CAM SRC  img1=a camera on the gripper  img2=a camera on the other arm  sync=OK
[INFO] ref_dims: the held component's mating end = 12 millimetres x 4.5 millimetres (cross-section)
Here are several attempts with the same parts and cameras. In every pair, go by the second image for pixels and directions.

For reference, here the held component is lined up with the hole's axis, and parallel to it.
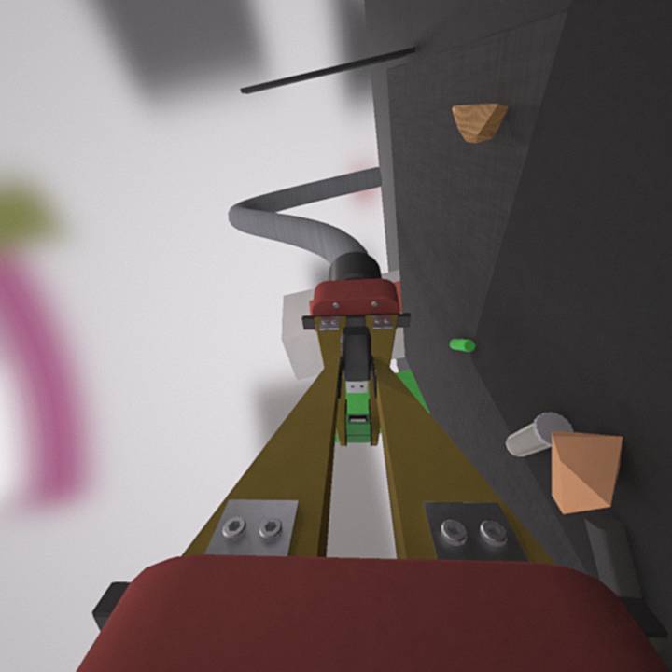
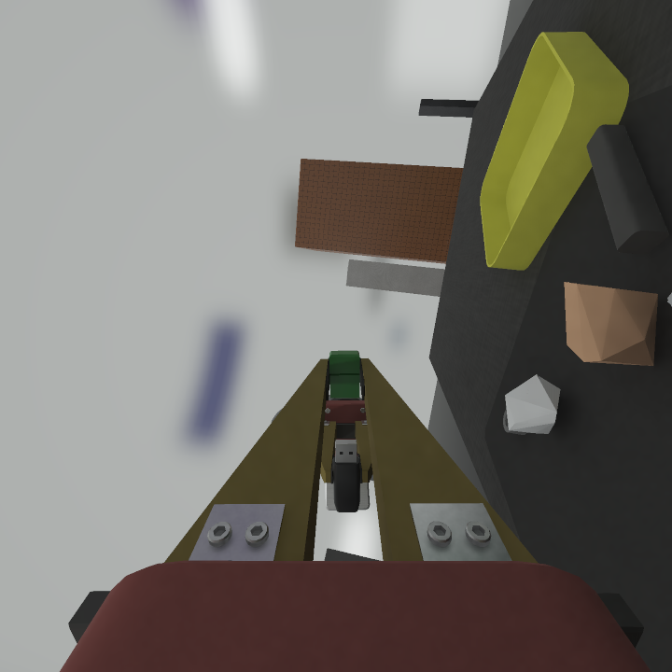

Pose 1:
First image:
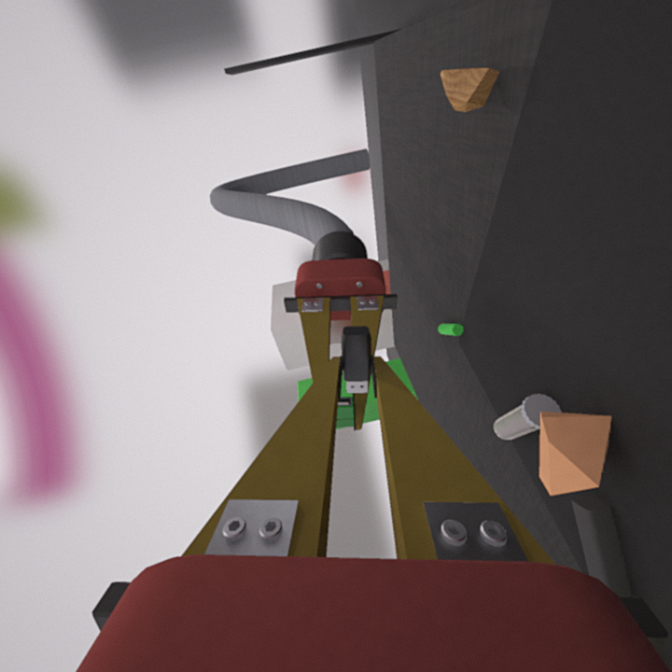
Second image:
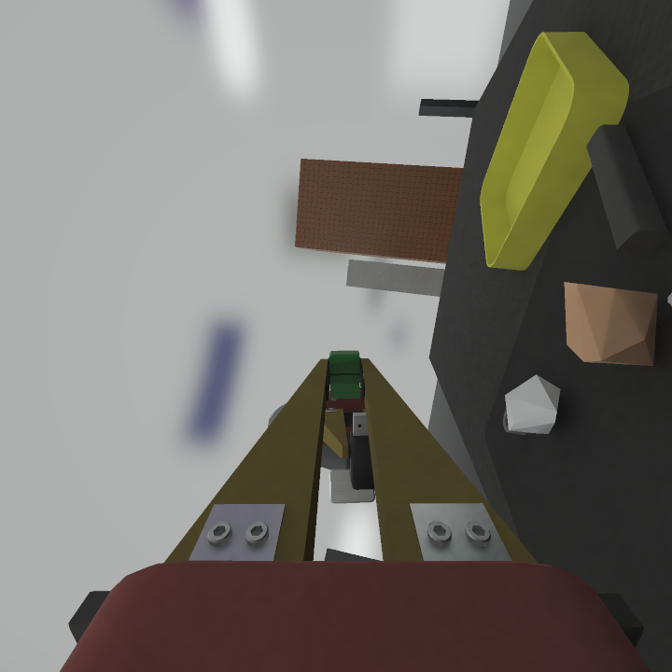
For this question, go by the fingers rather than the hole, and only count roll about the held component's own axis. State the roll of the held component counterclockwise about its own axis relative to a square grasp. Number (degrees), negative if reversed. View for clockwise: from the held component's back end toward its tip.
0
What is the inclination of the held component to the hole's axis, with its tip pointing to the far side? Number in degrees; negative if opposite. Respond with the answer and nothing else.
2
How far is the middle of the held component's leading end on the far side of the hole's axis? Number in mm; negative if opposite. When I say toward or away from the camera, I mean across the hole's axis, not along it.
0.9
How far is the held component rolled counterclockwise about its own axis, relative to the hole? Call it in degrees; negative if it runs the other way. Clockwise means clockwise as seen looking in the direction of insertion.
-1
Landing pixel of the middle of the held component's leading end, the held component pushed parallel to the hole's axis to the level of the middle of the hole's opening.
(364, 394)
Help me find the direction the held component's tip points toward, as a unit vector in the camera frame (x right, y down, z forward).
[-0.01, -0.97, -0.25]
